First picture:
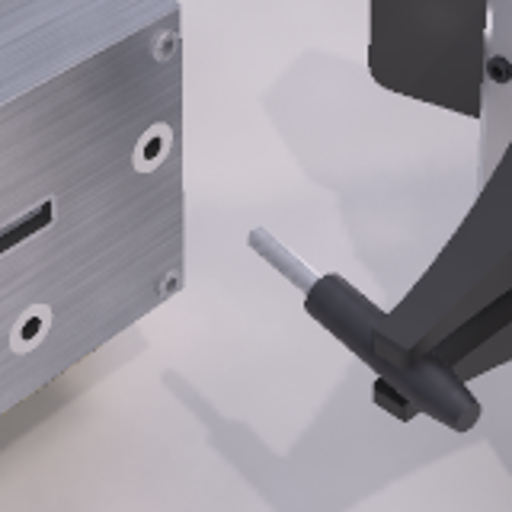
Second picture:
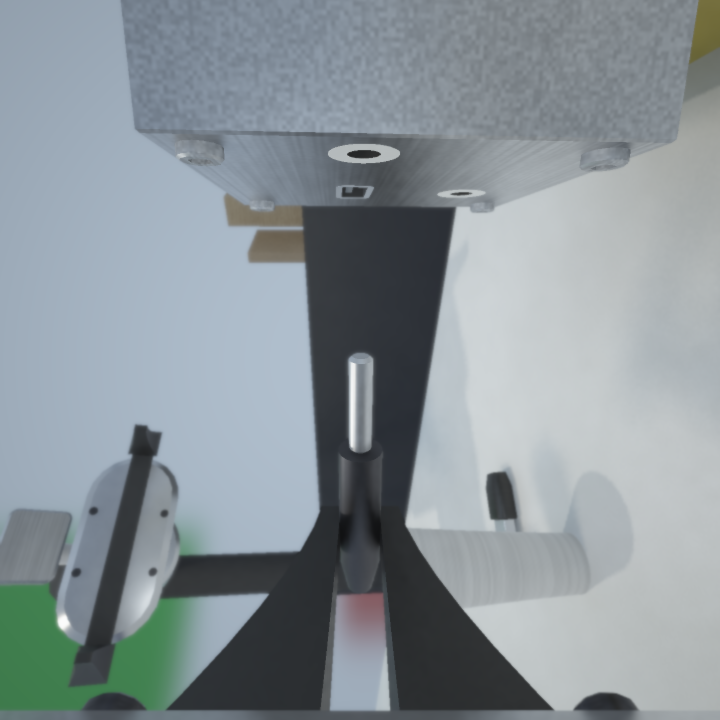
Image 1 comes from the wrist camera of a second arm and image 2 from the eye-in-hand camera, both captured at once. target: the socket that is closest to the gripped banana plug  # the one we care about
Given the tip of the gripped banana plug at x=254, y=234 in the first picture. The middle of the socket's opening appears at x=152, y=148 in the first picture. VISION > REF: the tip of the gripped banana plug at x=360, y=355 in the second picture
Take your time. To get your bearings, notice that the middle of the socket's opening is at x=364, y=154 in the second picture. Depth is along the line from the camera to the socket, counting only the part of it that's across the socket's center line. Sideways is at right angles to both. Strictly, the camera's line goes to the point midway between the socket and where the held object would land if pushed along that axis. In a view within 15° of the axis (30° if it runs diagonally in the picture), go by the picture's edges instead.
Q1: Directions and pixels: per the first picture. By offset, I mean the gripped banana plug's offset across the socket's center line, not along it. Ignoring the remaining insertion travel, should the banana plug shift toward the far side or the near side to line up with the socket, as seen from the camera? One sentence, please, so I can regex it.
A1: It should shift toward the far side.
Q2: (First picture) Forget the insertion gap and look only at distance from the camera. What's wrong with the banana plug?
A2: Too close to the camera.
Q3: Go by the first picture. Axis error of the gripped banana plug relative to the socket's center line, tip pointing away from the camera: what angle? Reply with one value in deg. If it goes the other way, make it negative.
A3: 6.0
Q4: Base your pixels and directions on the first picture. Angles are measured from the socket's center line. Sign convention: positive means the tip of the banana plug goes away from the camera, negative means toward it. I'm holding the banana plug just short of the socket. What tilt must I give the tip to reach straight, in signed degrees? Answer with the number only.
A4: -6.0
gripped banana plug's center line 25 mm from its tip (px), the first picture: x=352, y=318
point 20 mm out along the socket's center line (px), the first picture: x=234, y=197
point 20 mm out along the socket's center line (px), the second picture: x=363, y=301
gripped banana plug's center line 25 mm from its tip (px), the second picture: x=360, y=480
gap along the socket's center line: 29 mm
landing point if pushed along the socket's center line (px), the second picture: x=360, y=163
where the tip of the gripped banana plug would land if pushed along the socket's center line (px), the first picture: x=132, y=160
